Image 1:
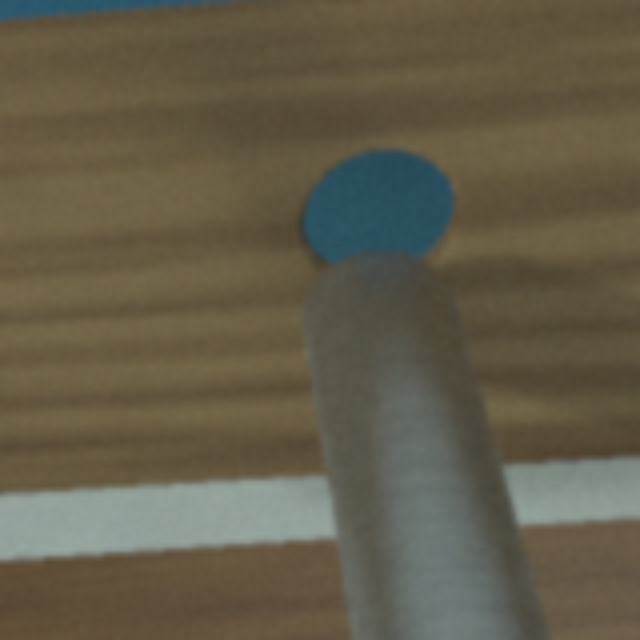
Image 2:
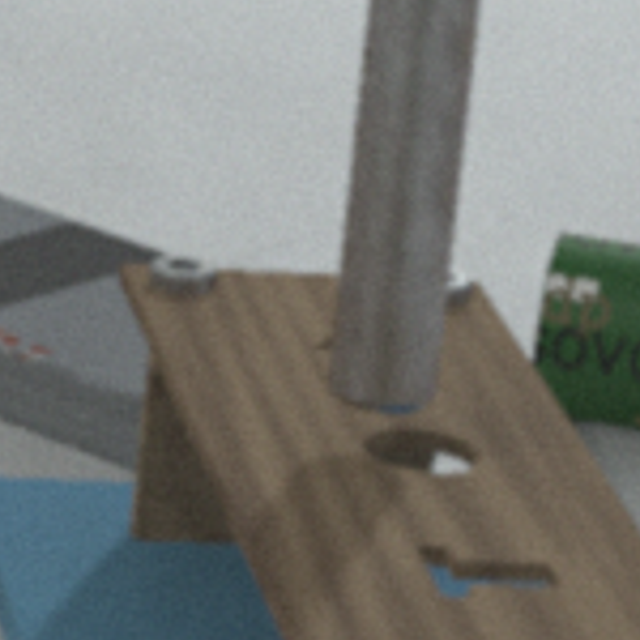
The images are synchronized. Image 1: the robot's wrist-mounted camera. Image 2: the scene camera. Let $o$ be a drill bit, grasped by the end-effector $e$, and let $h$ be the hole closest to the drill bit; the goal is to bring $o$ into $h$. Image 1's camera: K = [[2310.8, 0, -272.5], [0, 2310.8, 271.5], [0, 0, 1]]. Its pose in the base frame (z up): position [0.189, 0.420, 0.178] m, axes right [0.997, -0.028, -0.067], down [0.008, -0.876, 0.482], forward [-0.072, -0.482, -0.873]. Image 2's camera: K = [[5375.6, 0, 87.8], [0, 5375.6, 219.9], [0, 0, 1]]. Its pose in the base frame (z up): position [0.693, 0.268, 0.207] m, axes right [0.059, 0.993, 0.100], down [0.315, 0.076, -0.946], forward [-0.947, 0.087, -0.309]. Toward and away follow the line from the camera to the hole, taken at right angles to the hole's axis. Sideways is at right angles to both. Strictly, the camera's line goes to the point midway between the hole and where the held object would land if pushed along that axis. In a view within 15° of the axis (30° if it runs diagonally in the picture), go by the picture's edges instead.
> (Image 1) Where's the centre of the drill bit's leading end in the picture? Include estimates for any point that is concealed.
(377, 308)
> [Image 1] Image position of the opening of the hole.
(382, 220)
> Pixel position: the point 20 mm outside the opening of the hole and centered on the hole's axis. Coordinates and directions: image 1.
(440, 369)
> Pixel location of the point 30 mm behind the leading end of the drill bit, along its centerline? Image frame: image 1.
(434, 566)
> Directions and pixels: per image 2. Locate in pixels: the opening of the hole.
(422, 450)
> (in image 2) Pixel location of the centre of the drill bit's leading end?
(380, 400)
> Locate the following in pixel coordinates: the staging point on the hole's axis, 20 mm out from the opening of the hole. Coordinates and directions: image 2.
(448, 250)
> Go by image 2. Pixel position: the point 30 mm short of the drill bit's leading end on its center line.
(414, 90)
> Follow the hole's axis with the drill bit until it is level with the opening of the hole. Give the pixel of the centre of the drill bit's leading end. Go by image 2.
(374, 444)
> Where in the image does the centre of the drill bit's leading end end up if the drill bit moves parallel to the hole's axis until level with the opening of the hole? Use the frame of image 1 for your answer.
(365, 277)
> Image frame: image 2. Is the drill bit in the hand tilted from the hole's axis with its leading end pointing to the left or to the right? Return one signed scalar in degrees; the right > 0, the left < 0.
1
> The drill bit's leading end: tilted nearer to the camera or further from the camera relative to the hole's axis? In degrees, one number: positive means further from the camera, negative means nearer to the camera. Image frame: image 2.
-4
